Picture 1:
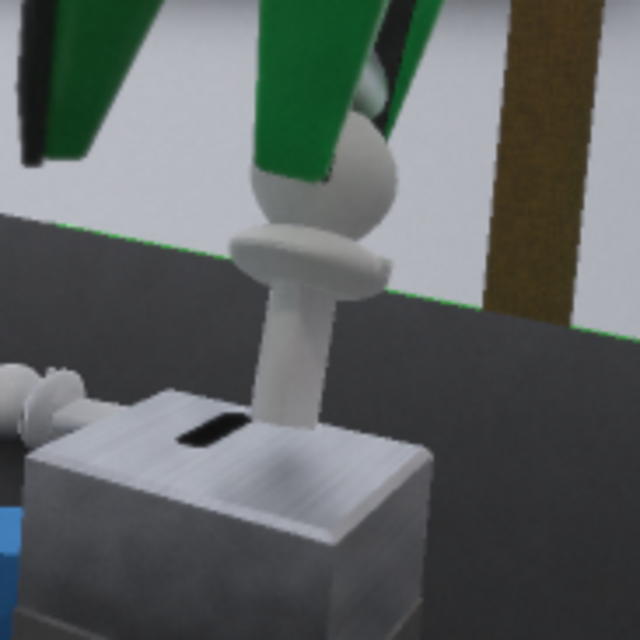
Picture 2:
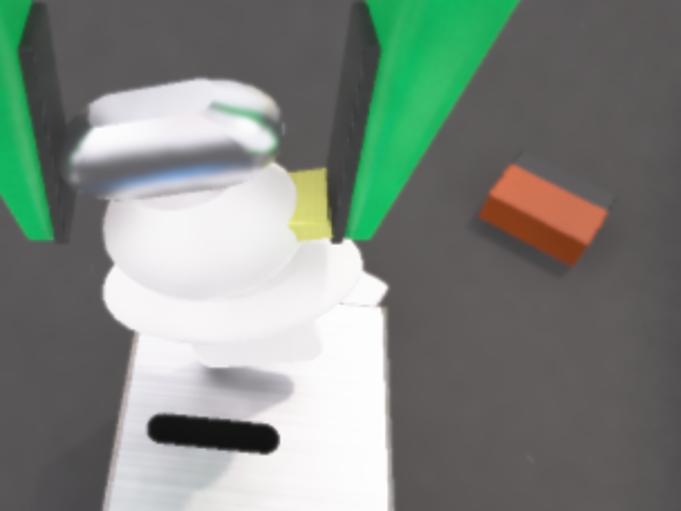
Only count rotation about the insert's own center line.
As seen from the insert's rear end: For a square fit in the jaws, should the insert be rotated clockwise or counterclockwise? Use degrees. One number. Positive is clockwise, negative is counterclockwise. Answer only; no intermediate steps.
-4
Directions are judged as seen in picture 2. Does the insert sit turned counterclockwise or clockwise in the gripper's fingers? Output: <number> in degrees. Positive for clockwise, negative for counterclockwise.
+4
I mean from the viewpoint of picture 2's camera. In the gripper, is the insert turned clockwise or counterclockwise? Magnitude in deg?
4° clockwise
